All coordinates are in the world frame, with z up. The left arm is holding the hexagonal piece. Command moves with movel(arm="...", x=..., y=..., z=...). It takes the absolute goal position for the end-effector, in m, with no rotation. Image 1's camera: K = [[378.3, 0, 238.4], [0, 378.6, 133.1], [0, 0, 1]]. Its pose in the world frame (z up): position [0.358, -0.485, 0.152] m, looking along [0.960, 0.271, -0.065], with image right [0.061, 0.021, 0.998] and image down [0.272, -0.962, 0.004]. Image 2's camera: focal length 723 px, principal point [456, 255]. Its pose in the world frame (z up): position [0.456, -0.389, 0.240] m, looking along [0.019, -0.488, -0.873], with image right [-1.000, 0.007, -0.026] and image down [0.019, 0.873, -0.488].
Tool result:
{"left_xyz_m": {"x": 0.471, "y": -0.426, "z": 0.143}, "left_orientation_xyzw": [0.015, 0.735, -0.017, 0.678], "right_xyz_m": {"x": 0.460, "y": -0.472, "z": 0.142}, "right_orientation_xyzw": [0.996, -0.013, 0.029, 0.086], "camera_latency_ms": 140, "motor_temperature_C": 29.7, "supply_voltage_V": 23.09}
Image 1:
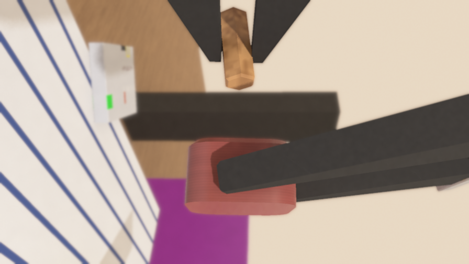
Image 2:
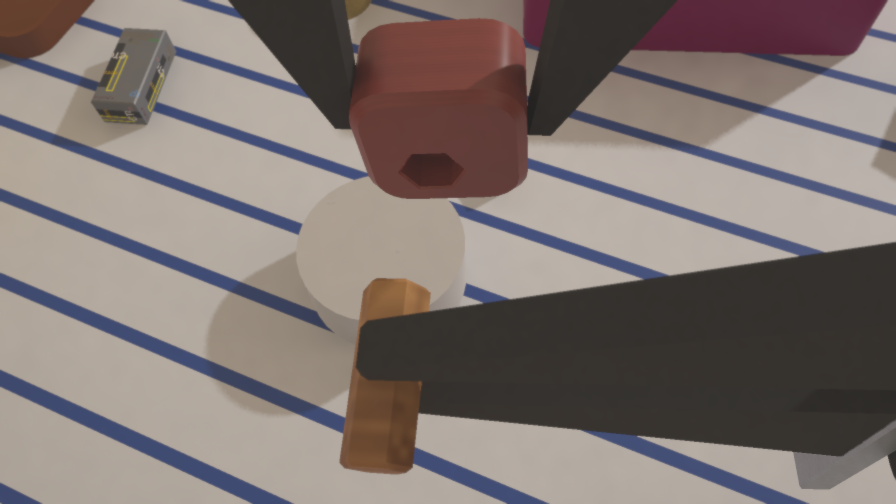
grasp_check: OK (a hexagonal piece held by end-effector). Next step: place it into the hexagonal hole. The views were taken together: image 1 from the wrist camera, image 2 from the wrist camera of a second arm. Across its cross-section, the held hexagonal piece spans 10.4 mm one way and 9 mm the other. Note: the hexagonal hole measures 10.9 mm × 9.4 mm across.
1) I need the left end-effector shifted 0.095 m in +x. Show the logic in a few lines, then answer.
Now at {"x": 0.471, "y": -0.426, "z": 0.143}
Move by {"x": 0.095, "y": 0.000, "z": 0.000}
x: 0.471 + 0.095 = 0.566
y: -0.426 + 0.000 = -0.426
z: 0.143 + 0.000 = 0.143
Final answer: movel(arm="left", x=0.566, y=-0.426, z=0.143)
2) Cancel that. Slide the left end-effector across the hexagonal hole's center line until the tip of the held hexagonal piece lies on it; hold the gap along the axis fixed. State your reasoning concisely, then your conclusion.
Now at {"x": 0.471, "y": -0.426, "z": 0.143}
Move by {"x": -0.004, "y": 0.000, "z": -0.003}
x: 0.471 - 0.004 = 0.467
y: -0.426 + 0.000 = -0.426
z: 0.143 - 0.003 = 0.140
Final answer: movel(arm="left", x=0.467, y=-0.426, z=0.140)
